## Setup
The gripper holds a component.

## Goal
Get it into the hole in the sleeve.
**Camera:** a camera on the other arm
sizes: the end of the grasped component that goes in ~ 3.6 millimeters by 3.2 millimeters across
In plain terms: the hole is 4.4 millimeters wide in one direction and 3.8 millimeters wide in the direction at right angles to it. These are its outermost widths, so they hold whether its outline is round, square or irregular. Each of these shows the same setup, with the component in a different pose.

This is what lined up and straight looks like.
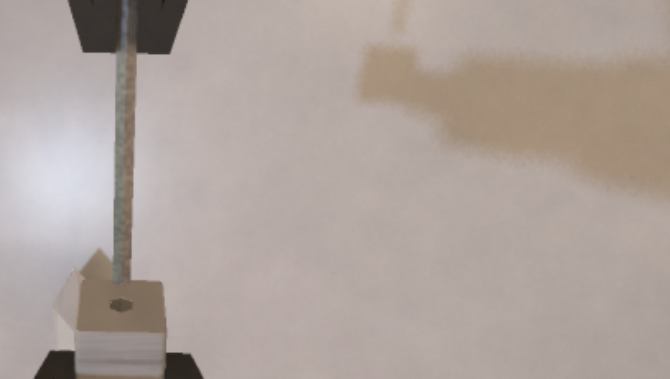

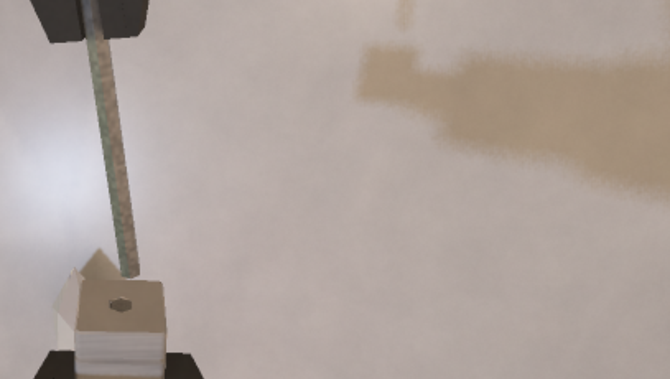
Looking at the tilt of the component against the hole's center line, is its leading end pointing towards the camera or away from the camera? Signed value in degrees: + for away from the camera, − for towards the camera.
0
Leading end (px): (131, 273)

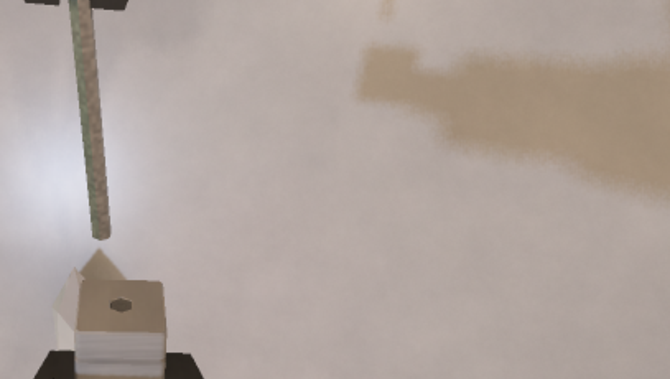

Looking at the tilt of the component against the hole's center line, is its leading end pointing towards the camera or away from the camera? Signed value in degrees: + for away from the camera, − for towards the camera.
5
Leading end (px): (102, 235)

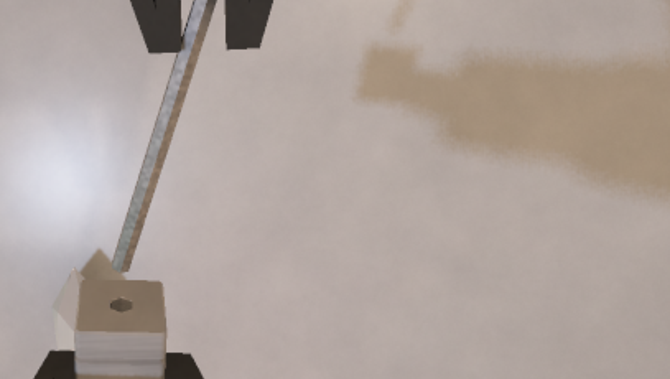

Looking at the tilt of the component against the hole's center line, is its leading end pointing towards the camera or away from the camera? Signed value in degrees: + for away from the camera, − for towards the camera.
0
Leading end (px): (119, 268)

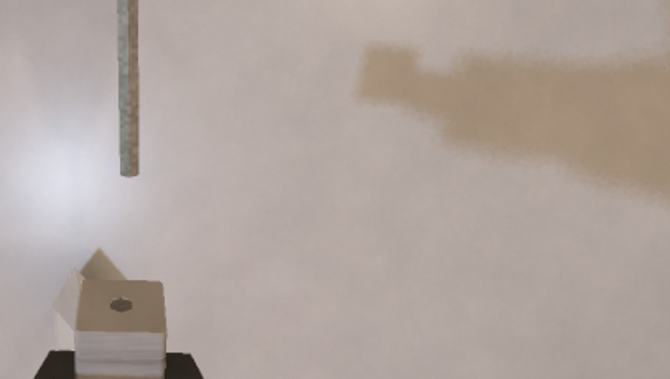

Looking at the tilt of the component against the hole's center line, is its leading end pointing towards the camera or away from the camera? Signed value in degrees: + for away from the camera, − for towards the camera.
-1
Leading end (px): (129, 173)

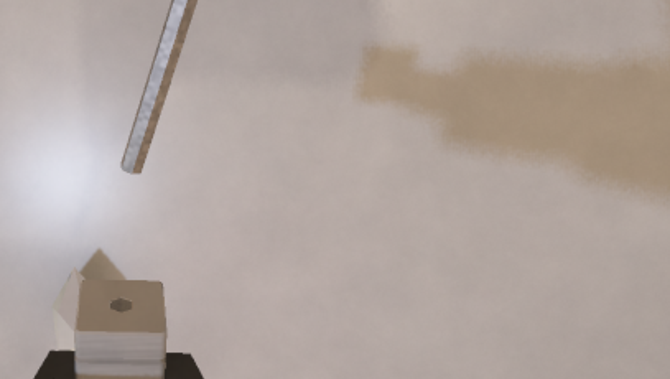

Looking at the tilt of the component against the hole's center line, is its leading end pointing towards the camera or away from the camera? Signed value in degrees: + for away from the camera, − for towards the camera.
1
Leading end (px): (130, 169)

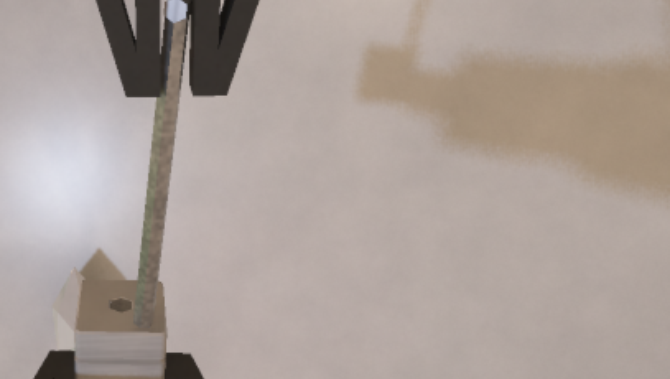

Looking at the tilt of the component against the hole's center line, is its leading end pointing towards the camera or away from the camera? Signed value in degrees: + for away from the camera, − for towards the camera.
0
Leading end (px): (143, 323)

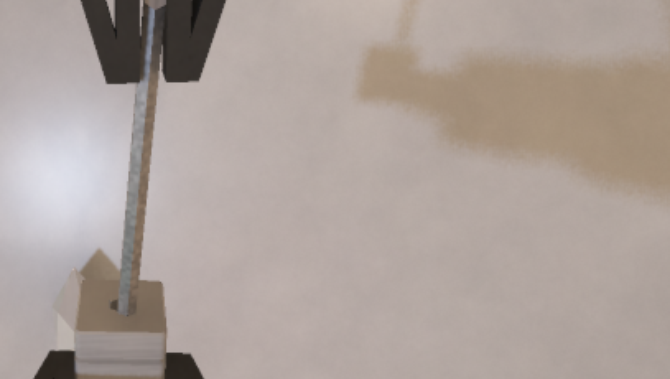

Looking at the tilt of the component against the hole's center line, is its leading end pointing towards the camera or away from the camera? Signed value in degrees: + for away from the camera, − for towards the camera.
-3
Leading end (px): (126, 311)
